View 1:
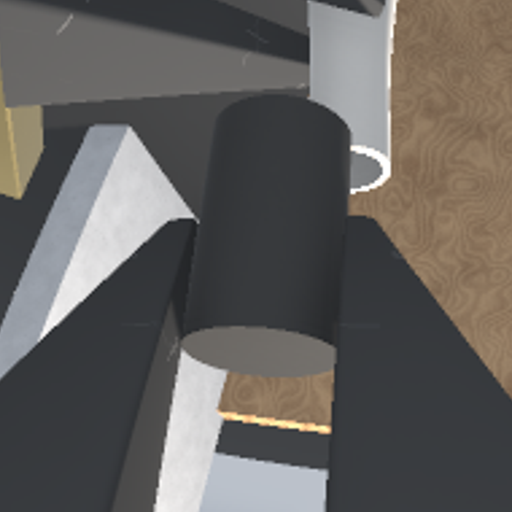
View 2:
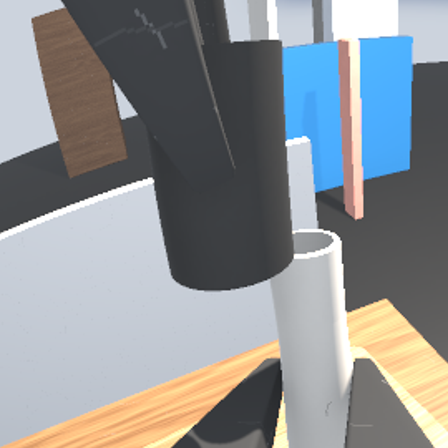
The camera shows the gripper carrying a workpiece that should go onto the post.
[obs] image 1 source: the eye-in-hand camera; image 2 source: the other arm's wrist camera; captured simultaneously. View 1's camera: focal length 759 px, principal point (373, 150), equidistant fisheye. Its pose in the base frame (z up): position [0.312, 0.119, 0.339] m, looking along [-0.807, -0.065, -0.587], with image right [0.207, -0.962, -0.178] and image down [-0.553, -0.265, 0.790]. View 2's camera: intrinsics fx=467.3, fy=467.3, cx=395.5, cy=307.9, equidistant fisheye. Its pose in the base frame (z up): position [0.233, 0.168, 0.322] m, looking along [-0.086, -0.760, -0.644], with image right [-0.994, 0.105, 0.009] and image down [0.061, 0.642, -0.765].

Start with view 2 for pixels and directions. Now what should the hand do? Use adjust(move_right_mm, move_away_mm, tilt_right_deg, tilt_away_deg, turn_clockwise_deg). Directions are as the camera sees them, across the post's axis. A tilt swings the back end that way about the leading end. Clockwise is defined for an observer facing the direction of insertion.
adjust(9.0, 6.8, -1, 1, 0)
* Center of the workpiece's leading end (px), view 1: (282, 134)
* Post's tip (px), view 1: (347, 170)
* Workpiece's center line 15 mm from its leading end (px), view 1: (269, 264)
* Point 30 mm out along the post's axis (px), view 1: (342, 426)
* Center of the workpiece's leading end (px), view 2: (232, 261)
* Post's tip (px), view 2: (302, 242)
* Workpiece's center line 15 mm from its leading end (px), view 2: (216, 132)
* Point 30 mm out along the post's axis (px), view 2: (287, 6)
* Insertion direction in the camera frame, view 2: [0.01, 0.87, 0.50]
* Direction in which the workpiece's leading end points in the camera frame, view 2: [-0.01, 0.86, 0.51]
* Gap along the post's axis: 1.4 mm
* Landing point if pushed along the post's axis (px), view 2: (234, 273)
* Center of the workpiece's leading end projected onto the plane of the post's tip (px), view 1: (283, 124)
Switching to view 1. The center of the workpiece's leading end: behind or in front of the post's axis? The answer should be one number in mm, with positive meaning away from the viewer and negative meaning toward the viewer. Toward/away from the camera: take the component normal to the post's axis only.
-8.5
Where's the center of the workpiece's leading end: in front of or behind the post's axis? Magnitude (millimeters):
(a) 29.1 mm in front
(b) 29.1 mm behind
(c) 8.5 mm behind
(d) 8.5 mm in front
d
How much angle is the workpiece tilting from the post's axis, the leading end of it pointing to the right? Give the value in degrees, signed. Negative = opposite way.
1
